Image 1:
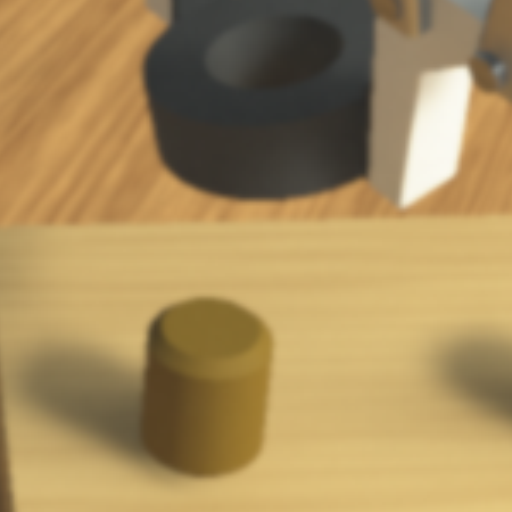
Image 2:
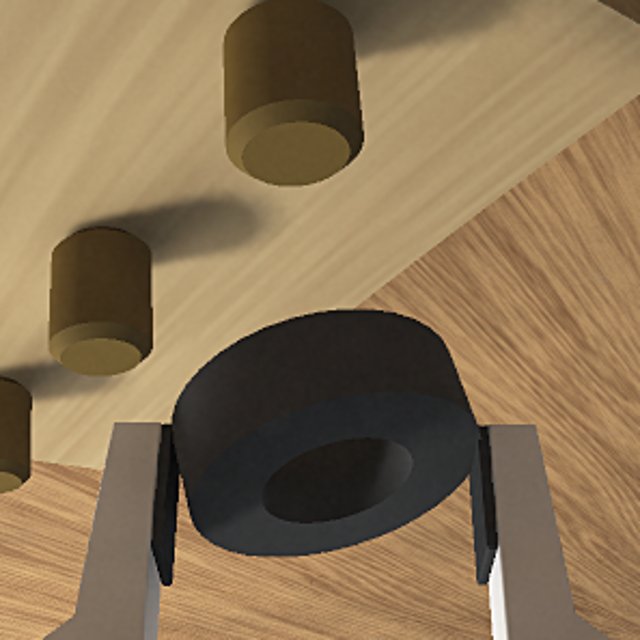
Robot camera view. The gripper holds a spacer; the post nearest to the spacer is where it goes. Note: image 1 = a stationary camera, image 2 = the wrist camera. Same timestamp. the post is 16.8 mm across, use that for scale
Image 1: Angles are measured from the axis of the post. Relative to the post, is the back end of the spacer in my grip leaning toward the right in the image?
No
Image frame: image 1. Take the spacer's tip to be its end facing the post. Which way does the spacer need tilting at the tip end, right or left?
Left
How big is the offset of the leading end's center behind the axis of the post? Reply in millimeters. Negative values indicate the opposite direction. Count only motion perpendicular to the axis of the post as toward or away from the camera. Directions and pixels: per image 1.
+7
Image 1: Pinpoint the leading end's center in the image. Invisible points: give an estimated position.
(287, 126)
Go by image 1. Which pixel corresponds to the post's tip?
(211, 327)
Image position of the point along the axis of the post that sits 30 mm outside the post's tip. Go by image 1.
(227, 138)
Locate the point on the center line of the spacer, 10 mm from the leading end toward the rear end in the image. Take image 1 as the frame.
(275, 59)
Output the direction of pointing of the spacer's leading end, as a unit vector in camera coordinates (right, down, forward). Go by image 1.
[0.20, 0.84, 0.50]
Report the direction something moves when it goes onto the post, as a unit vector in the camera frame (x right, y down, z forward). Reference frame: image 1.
[-0.02, 0.84, 0.54]
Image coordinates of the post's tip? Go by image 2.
(295, 155)
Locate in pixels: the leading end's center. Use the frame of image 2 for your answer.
(313, 401)
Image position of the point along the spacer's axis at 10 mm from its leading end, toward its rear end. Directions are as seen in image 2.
(334, 473)
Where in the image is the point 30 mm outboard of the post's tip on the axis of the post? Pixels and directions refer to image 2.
(313, 380)
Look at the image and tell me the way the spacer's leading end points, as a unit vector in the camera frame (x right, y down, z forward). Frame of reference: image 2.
[-0.31, -0.84, 0.45]
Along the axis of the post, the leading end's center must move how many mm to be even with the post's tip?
28 mm
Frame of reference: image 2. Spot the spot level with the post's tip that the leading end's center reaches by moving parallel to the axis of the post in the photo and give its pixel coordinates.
(297, 203)
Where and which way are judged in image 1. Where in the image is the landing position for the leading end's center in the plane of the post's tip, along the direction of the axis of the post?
(269, 299)
